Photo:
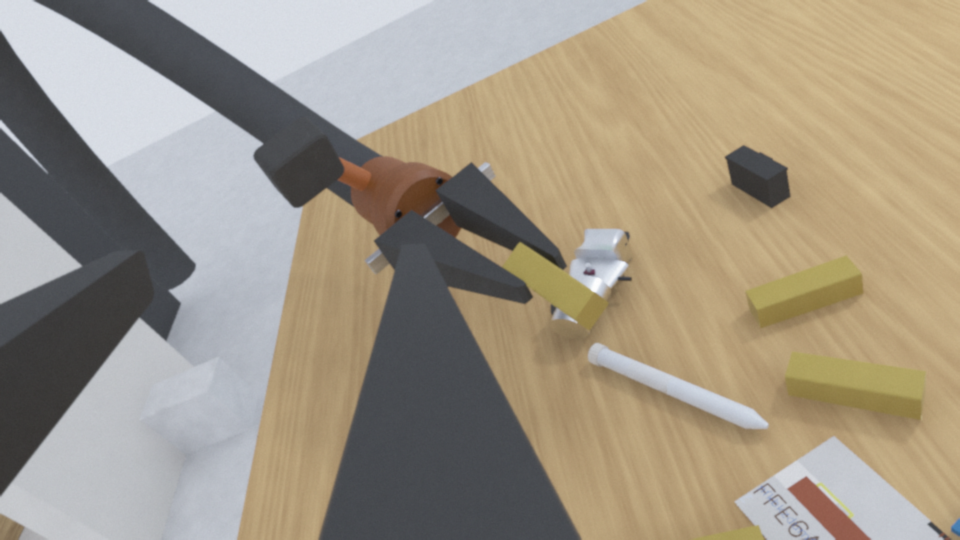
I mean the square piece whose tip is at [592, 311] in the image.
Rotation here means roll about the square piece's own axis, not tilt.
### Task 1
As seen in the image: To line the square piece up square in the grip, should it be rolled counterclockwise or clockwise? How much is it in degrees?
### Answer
Clockwise, 21.0°
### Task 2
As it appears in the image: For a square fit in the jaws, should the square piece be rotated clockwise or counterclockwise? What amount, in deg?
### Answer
Clockwise, 21.0°
